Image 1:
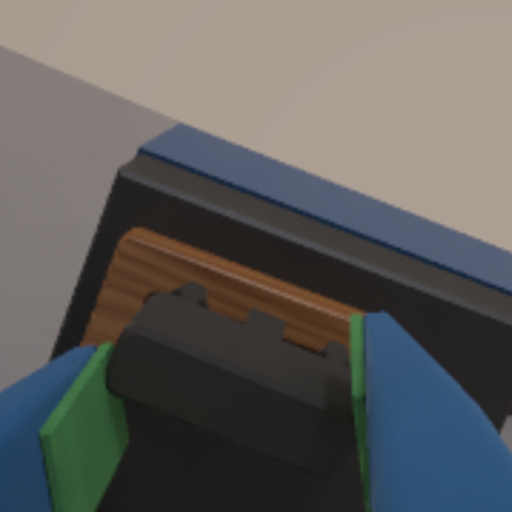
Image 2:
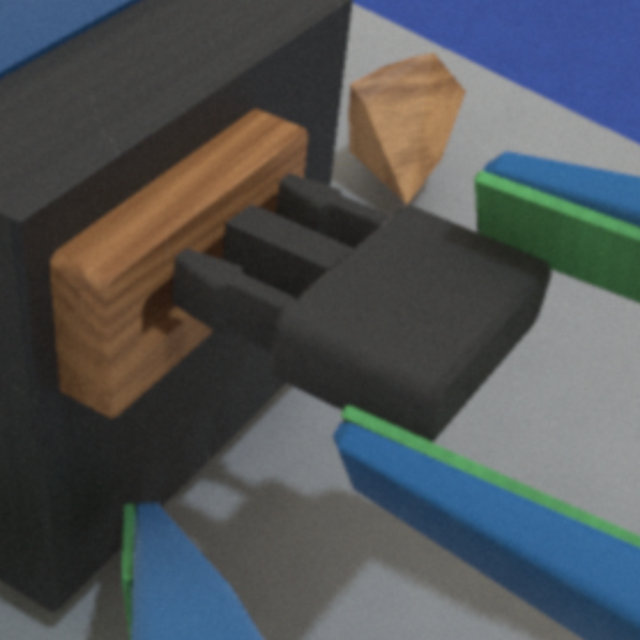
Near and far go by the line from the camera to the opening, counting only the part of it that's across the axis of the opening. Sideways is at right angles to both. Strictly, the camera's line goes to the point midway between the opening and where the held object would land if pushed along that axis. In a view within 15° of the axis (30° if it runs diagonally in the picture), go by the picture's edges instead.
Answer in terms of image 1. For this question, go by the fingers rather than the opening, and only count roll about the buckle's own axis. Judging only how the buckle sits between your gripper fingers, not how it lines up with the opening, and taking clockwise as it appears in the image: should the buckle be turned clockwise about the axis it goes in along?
No

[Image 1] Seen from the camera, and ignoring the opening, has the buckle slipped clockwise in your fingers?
Yes

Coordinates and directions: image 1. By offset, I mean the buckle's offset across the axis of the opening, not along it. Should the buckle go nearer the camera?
No

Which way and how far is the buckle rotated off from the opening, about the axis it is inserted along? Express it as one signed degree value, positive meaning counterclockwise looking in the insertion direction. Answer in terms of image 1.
-2°

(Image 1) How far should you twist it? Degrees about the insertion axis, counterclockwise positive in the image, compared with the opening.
+2

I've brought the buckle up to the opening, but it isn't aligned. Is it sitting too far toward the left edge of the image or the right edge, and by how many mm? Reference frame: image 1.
The right edge, 3.2 mm
